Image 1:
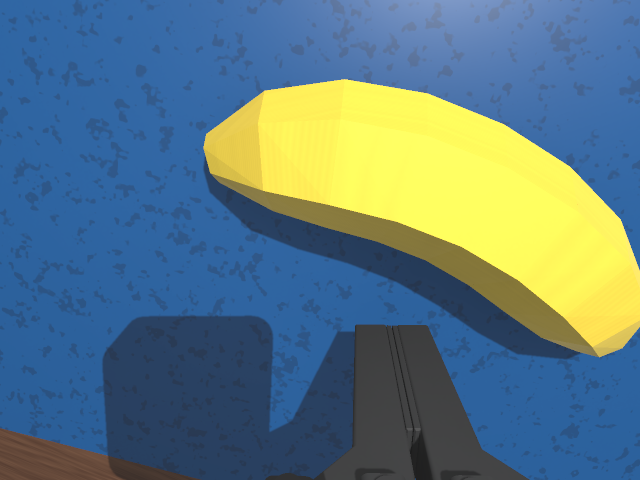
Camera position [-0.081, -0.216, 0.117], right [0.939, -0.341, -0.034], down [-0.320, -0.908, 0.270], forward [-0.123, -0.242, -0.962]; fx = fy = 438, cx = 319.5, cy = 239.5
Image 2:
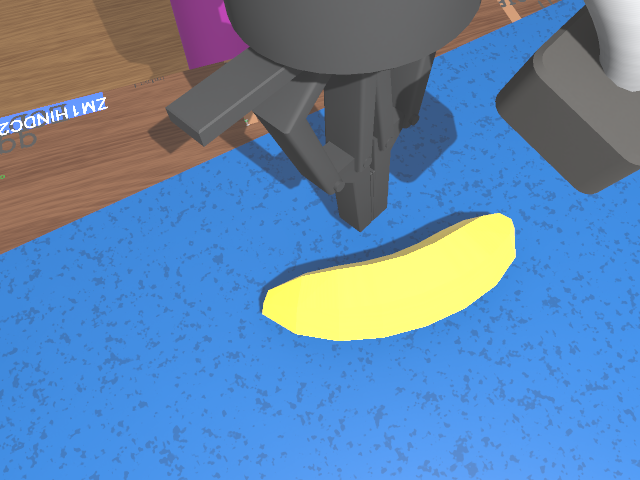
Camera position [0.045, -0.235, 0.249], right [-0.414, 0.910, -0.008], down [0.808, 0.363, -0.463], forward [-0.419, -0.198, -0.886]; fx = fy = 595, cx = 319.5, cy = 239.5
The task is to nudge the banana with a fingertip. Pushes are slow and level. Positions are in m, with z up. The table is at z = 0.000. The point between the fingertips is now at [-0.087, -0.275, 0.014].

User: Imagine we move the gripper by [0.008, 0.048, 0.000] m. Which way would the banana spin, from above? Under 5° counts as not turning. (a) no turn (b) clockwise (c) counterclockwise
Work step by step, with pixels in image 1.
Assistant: The push goes from [390, 346] to [361, 158].
In image 1, it goes mostly up.
The center of mass is at [452, 210].
The push's line passes left of the center of mass.
Pushing up, left of the center of mass, turns it clockwise.
Answer: b

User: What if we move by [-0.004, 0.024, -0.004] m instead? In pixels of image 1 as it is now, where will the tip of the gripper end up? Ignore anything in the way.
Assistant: [343, 262]

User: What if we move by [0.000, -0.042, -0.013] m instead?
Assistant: [426, 441]
